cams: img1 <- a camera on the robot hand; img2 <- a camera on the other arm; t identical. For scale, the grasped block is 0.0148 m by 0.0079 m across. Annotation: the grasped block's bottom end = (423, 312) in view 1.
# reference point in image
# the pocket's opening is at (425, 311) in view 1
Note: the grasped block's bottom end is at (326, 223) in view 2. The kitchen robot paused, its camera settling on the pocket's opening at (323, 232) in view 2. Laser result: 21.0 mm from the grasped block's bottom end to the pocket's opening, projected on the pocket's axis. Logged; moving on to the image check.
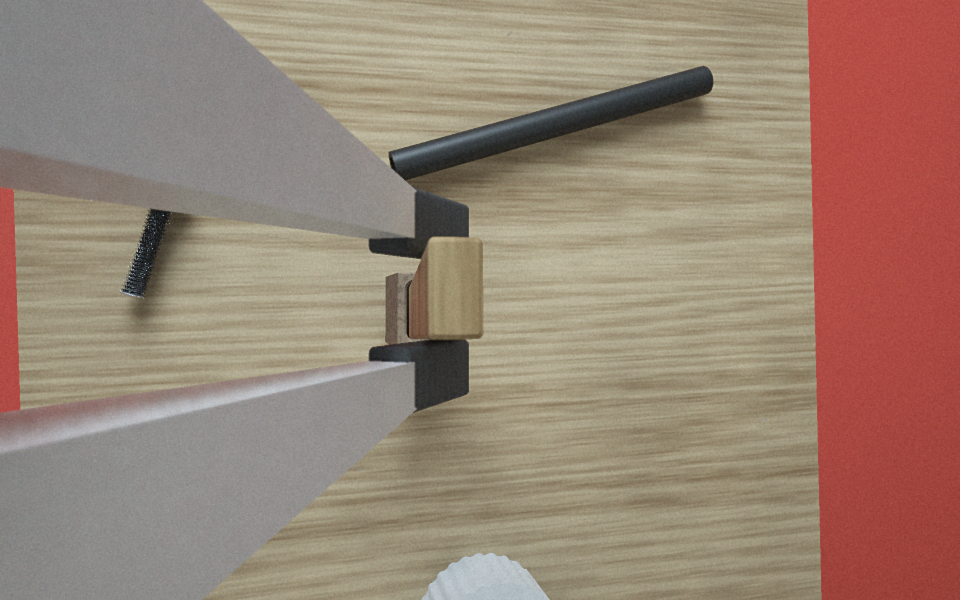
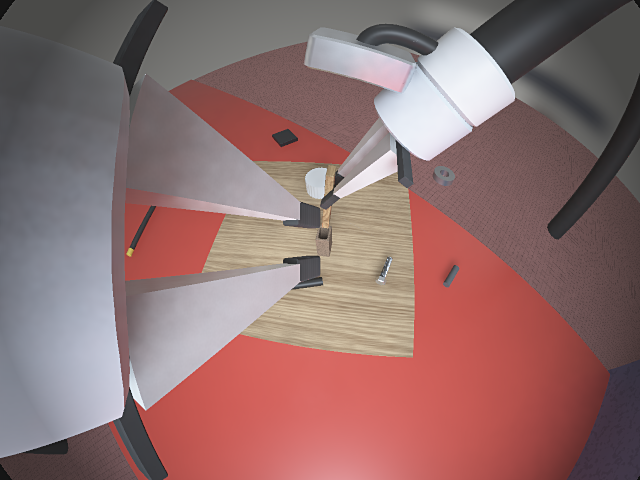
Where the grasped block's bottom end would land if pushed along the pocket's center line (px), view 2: (326, 233)
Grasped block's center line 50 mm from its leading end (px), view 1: (436, 302)
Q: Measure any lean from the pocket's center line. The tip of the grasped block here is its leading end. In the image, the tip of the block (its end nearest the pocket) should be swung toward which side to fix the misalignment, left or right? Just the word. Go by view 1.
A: left
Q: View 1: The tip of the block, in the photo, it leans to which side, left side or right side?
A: right
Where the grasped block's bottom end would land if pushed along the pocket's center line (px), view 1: (413, 311)
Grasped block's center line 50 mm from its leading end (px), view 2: (328, 197)
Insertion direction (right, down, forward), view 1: [-0.23, 0.00, 0.97]
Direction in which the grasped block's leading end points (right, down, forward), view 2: [-0.04, 0.47, 0.88]
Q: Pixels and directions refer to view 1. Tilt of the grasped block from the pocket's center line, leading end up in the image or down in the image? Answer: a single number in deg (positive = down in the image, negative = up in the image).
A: 3
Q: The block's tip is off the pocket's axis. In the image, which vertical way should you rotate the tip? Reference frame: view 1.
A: Up
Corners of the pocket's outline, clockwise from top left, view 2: (320, 226), (329, 227), (326, 239), (318, 237)
